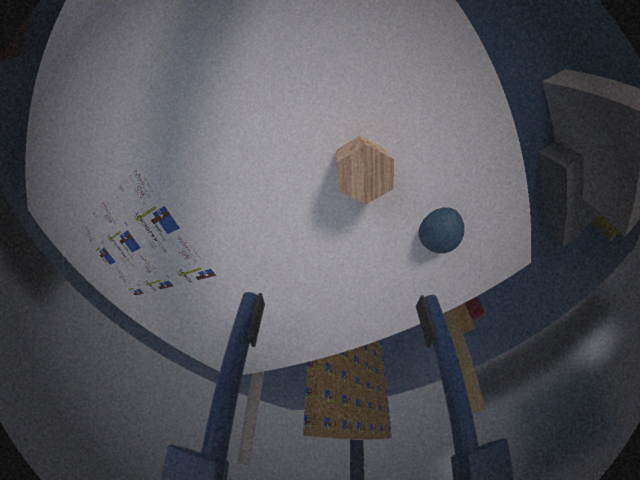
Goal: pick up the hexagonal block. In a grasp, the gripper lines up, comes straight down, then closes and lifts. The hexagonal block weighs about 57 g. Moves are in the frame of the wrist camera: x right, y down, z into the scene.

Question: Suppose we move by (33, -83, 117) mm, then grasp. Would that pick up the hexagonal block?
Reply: No.

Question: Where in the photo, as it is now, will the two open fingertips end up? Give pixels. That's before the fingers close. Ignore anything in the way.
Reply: (323, 189) and (400, 192)

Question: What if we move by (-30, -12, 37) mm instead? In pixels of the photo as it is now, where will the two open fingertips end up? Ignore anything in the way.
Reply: (234, 266) and (353, 271)

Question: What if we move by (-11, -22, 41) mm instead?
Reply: (261, 251) and (380, 254)

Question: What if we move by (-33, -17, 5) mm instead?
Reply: (210, 263) and (358, 269)

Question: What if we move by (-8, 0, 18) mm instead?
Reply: (258, 290) and (394, 294)

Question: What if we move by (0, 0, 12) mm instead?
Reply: (268, 293) and (409, 295)

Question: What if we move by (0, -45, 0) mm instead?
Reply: (262, 212) and (419, 217)

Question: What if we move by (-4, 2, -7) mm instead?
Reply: (253, 306) and (415, 308)

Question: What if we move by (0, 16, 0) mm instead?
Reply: (265, 327) and (415, 328)
